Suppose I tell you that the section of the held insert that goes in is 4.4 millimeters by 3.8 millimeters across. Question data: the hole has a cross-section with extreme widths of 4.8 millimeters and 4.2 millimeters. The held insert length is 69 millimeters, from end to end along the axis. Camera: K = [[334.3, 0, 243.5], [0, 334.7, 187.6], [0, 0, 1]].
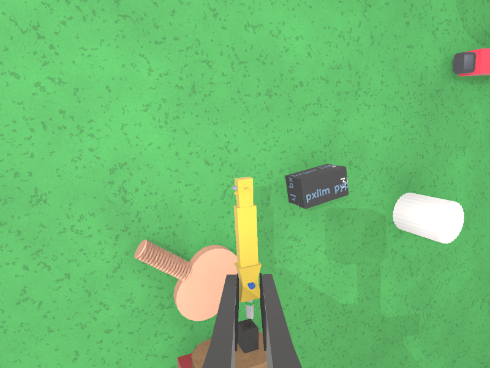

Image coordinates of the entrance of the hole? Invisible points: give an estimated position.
(247, 324)

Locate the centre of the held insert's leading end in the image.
(250, 316)

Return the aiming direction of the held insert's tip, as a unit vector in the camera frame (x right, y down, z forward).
[0.05, 0.97, 0.22]

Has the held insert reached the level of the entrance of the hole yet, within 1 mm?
no

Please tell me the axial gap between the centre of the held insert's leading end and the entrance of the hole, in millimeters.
5 mm

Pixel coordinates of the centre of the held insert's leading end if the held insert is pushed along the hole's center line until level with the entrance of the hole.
(250, 324)

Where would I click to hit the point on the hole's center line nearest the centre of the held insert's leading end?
(247, 315)

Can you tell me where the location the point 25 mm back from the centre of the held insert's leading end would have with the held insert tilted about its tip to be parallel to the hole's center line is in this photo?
(250, 268)

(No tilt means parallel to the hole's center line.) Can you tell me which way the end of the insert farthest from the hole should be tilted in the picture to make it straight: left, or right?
Right

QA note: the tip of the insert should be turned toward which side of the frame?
Left

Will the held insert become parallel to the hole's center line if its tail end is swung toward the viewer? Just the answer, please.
no

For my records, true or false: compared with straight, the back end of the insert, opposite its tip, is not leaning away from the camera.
True

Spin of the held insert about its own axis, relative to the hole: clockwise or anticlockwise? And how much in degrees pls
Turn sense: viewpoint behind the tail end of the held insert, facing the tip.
Unclear from this view: somewhere between 23° clockwise and 22° anticlockwise. A closer look or another angle would help.
